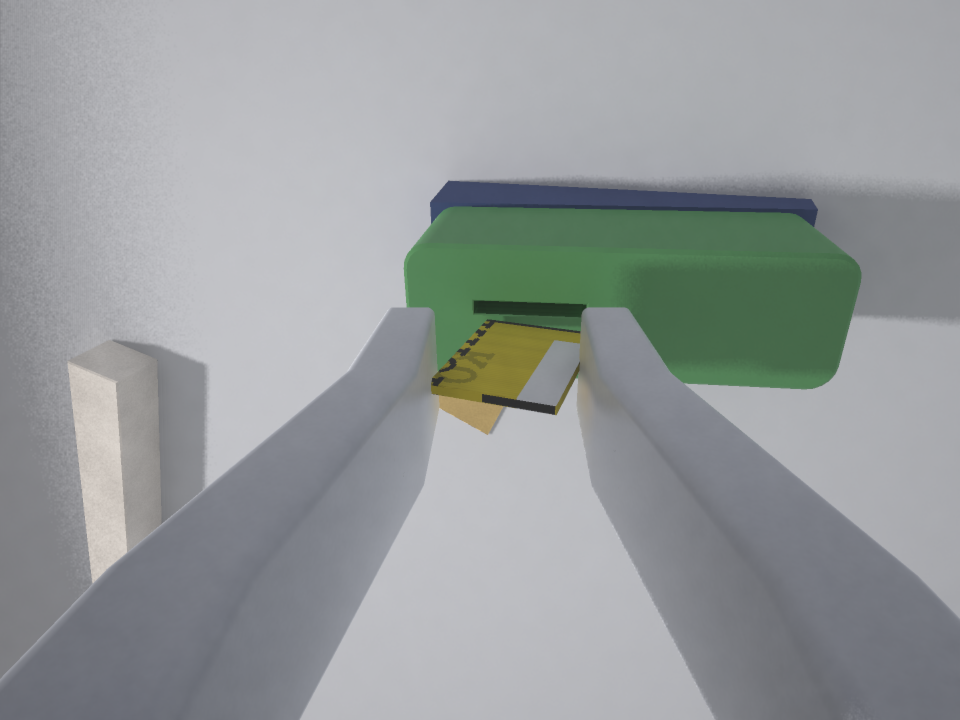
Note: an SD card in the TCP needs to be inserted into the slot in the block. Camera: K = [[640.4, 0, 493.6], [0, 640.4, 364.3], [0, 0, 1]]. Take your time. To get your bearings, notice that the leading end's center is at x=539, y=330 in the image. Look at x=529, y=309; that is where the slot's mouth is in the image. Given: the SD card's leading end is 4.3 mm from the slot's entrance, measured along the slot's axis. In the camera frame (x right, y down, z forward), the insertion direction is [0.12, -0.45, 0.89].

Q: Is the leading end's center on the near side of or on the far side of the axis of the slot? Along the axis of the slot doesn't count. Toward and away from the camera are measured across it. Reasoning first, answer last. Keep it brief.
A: Leading end at x=539, y=330, slot at x=529, y=309
Gap along the axis ≈ 4.3 mm
Pushed straight in, it lands at x=540, y=322
Its miss has a component of 11.1 px to the far side
Scale that way ≈ 4.18 px/mm
Offset = 11.1 / 4.18 = 2.7 mm
So: far side

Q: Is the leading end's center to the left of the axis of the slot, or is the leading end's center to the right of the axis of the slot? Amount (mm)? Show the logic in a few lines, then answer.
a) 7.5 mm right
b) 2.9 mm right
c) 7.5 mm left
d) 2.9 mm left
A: Leading end at x=539, y=330, slot at x=529, y=309
Gap along the axis ≈ 4.3 mm
Pushed straight in, it lands at x=540, y=322
Its miss has a component of 13.0 px right
Scale that way ≈ 4.52 px/mm
Offset = 13.0 / 4.52 = 2.9 mm
So: b

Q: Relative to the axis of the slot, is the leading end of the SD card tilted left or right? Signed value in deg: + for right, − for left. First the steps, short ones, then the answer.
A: Leading end at x=539, y=330
30 mm back along its center line: x=493, y=394
If it were straight, that would be at x=530, y=398
The difference has a component of 37.2 px left
At about 5.68 px/mm, that's 37.2 / 5.68 = 6.5 mm
Its back end leans asin(6.5 / 30) = 13° that way, so its leading end points right
So: 13

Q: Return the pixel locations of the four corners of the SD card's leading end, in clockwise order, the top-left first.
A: x=487, y=318, x=594, y=332, x=594, y=341, x=487, y=327

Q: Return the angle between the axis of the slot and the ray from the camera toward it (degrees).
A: 22 degrees

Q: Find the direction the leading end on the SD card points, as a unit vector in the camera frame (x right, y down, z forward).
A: [0.33, -0.42, 0.84]

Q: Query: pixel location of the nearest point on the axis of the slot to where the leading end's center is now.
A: x=528, y=316
